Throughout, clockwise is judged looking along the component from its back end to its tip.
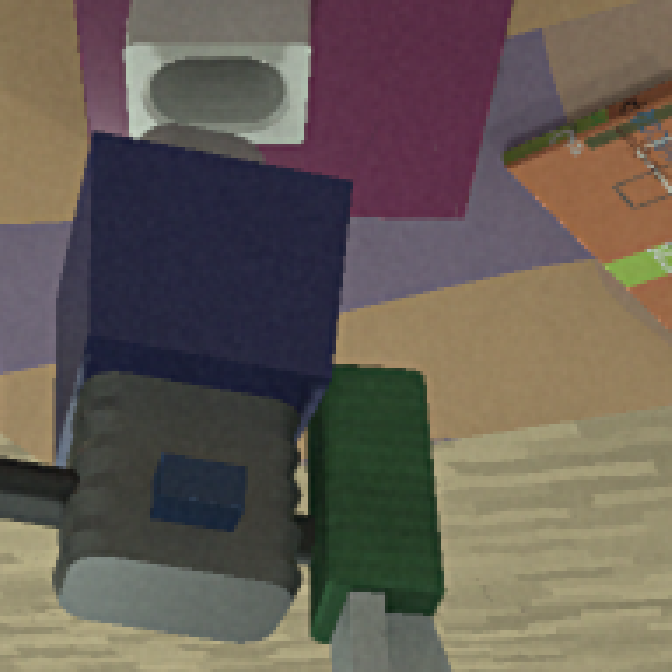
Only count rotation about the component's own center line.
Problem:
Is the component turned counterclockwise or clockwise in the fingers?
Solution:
clockwise
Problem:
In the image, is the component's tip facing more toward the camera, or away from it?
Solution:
away
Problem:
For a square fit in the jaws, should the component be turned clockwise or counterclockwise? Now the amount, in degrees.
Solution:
counterclockwise, 9°
